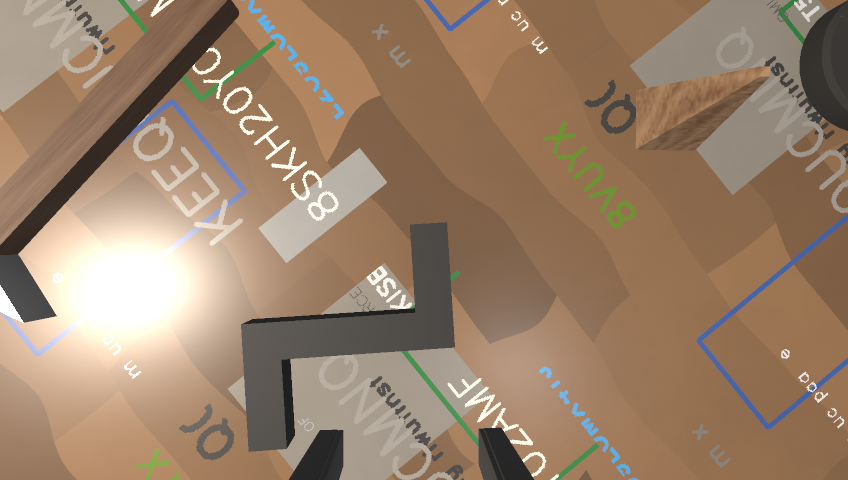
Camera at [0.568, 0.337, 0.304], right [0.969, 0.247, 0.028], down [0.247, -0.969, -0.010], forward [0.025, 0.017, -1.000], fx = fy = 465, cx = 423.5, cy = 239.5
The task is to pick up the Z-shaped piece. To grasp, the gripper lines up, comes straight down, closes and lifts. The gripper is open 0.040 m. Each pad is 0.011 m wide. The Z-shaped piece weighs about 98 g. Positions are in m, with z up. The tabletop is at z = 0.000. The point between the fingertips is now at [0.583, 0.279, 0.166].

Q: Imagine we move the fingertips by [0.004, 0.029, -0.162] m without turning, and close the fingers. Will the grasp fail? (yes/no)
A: no
